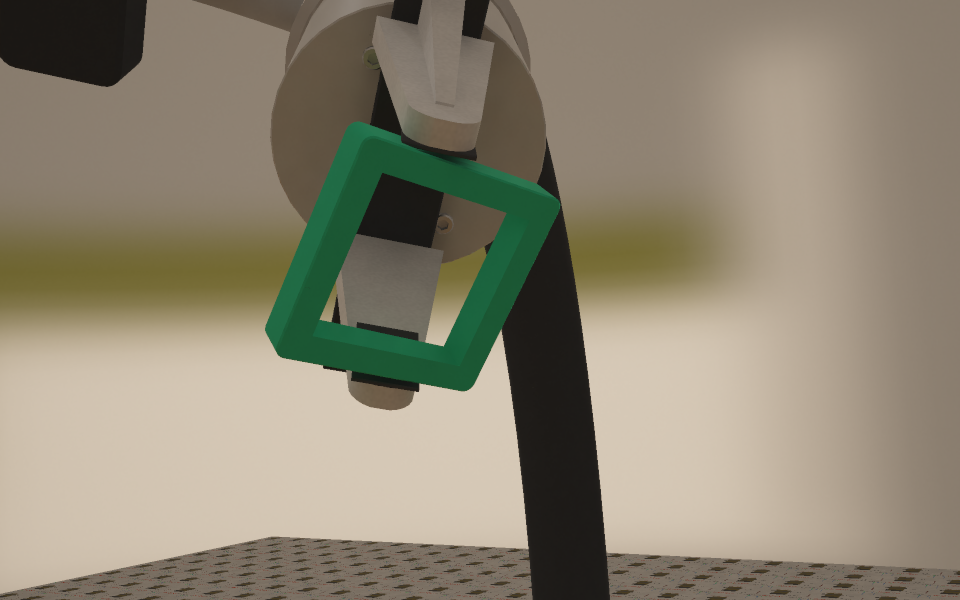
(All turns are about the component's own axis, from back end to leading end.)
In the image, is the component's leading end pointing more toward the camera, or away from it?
Toward
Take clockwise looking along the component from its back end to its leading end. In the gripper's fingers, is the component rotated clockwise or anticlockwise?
Anticlockwise
